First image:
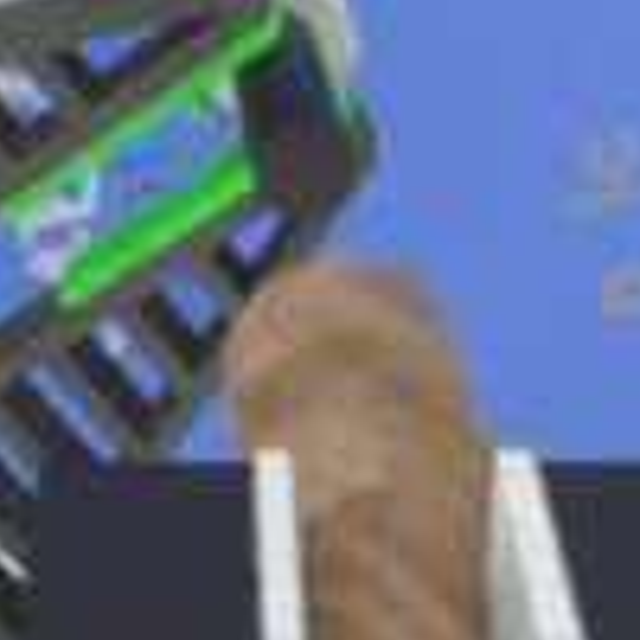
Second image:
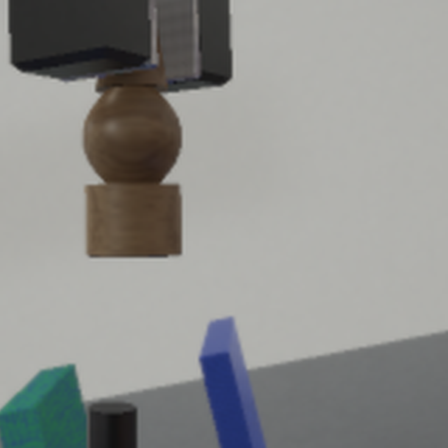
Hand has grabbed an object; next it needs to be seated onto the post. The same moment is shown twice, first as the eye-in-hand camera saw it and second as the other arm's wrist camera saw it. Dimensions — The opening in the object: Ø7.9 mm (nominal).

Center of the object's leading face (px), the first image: x=339, y=363
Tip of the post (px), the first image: x=303, y=170
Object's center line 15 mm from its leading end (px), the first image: x=363, y=483
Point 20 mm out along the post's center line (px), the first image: x=333, y=291
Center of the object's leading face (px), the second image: x=133, y=255
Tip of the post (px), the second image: x=111, y=407
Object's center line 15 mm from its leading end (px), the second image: x=132, y=156
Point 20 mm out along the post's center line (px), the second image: x=111, y=270
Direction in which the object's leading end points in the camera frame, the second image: [0.01, 0.99, -0.11]
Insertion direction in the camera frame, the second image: [0.00, 0.99, -0.13]
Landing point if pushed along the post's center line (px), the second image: x=134, y=410
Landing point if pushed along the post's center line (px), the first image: x=306, y=221
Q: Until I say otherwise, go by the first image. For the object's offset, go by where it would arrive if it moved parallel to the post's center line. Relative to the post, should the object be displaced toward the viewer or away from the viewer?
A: Toward the viewer
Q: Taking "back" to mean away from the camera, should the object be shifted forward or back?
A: forward
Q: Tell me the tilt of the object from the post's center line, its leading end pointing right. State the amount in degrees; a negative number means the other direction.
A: 1
